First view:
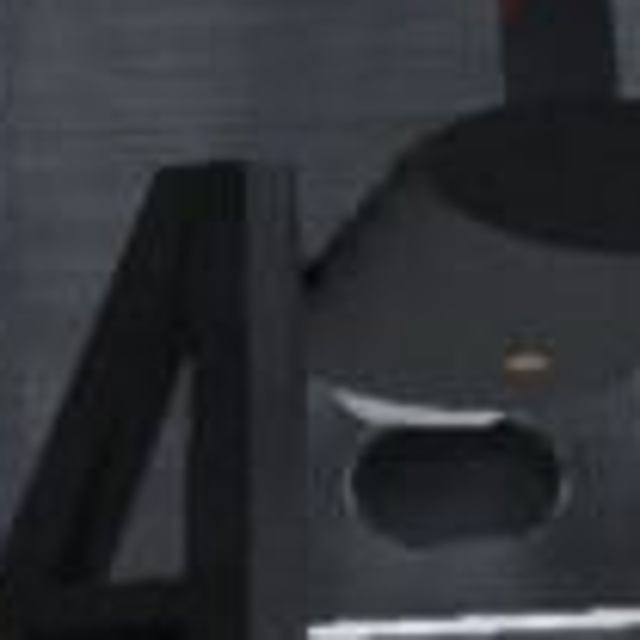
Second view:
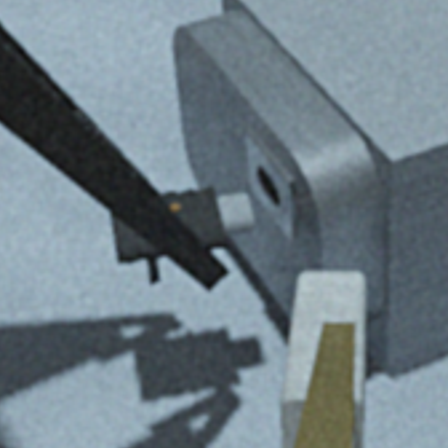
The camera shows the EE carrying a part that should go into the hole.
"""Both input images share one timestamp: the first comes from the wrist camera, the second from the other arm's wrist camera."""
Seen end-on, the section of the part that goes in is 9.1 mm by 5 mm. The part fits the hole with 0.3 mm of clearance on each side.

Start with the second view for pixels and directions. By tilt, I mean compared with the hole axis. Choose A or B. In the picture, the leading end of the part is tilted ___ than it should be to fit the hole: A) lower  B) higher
A
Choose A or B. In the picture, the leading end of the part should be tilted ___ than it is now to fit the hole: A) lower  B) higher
B
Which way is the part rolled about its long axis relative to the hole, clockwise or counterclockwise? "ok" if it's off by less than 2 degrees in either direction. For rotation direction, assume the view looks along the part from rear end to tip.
ok
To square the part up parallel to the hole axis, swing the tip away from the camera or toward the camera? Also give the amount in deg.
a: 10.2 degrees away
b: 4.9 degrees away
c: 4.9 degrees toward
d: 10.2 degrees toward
a
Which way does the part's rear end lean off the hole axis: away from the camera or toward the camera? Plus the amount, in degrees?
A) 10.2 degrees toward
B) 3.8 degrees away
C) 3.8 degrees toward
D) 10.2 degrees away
D
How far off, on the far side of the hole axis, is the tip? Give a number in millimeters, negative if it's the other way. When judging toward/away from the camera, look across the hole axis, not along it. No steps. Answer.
1.1
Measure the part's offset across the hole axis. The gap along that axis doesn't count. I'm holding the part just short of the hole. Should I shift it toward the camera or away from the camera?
I should shift it toward the camera.
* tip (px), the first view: (421, 373)
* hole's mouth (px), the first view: (456, 478)
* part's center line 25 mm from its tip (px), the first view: (609, 184)
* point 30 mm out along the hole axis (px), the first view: (500, 251)
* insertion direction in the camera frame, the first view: [-0.07, 0.36, 0.93]
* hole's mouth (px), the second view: (267, 185)
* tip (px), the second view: (249, 212)
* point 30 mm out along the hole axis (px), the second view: (120, 235)
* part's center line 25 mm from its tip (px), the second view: (118, 231)
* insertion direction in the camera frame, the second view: [0.87, -0.32, 0.38]
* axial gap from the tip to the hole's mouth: 4.8 mm
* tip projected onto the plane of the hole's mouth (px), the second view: (272, 204)
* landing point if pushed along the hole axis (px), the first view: (416, 406)
